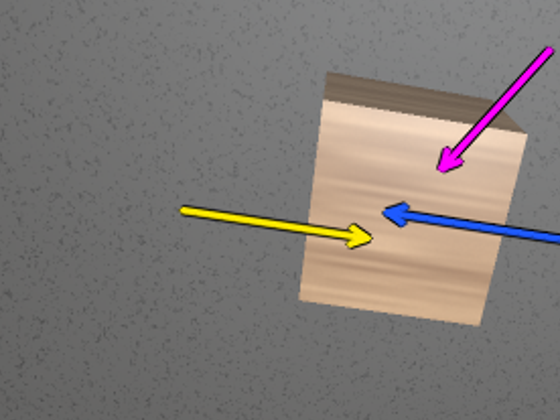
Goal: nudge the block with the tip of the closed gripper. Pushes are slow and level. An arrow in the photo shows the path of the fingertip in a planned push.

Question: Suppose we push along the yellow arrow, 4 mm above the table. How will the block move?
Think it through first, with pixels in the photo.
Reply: The push goes from (183, 210) to (367, 238).
In the photo, it goes mostly right.
The center of mass is at (400, 194). Projected to the push's height, it's at (396, 175).
The push's line passes below the center of mass.
Pushing right, below the center of mass, turns it counterclockwise.
Answer: It slides, and turns counterclockwise by about 25° (seen from above).
